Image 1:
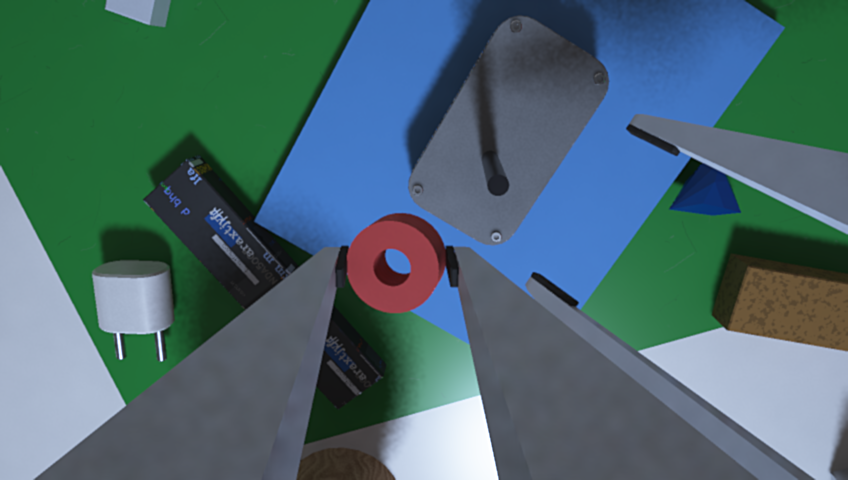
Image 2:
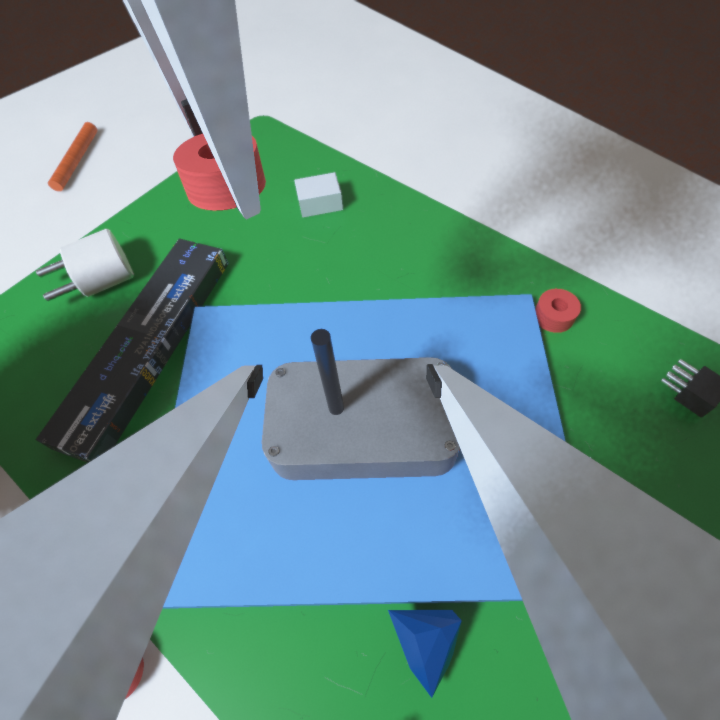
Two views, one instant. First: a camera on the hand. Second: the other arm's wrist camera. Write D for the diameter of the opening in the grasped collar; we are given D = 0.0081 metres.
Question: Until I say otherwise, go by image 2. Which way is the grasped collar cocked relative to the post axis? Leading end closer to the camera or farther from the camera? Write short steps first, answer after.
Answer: If it were straight, the grasped collar would be seen about 52° from end-on
It's seen about 60° from end-on
Its rear end leans 60 - 52 = 8° farther from the camera, so its leading end points closer to the camera
So: closer
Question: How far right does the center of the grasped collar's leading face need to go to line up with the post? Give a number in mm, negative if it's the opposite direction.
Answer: 13.5
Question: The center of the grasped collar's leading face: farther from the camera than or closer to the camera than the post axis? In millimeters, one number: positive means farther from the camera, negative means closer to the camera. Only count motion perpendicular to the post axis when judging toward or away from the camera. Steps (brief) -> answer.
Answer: Leading end at (227,188), post at (320,337)
Gap along the axis ≈ 45.9 mm
Pushed straight on, it lands at (265,297)
Its miss has a component of 52.4 px farther from the camera
Scale that way ≈ 2.46 px/mm
Offset = 52.4 / 2.46 = 21.3 mm
So: 21.3
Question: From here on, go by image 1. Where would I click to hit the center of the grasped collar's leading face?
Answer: (402,256)
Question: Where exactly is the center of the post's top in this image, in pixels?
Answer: (498,185)
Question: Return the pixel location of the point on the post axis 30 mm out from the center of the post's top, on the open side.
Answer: (505,207)
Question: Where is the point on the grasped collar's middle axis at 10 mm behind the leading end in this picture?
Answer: (392,267)
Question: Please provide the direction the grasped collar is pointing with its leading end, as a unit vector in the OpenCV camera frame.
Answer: [0.20, -0.21, 0.96]
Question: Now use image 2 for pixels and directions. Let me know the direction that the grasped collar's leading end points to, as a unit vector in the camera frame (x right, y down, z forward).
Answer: [0.07, 0.63, 0.78]
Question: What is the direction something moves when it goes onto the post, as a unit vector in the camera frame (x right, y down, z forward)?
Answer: [0.04, 0.51, 0.86]
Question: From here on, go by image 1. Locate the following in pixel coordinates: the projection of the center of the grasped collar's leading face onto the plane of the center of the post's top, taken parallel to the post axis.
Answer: (416,210)
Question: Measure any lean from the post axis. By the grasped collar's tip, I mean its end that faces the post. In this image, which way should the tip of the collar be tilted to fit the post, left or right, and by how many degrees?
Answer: Left, 8 degrees
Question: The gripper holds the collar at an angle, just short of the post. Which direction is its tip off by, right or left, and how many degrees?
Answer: Right, 8 degrees
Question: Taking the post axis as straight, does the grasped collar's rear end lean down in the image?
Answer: no
